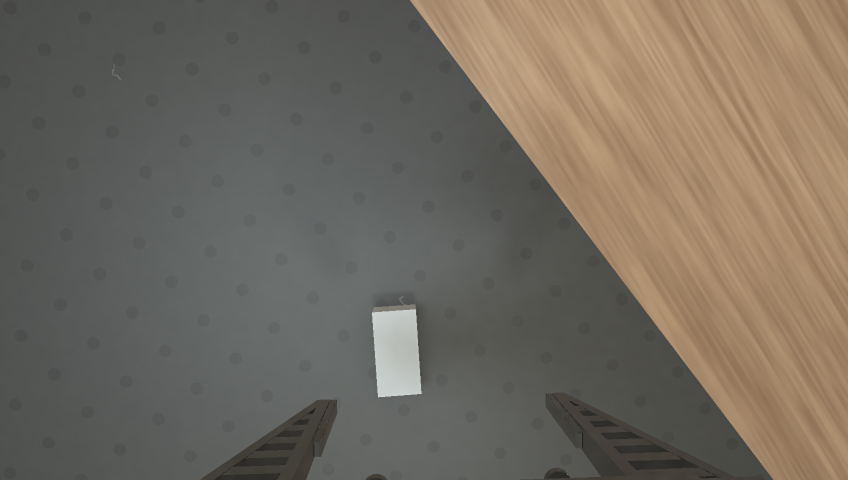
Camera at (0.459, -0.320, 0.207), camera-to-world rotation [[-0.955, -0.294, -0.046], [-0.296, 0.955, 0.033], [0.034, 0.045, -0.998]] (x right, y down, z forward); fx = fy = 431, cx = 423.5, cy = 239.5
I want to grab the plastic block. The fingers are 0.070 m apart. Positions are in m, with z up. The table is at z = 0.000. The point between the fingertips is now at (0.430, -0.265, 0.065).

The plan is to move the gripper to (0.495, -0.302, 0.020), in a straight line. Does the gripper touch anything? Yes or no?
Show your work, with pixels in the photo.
Path of the gripper's tip: (442, 403) to (316, 235)
Height above the table: 0.065 m to 0.020 m
Nothing is in the way.
Answer: No
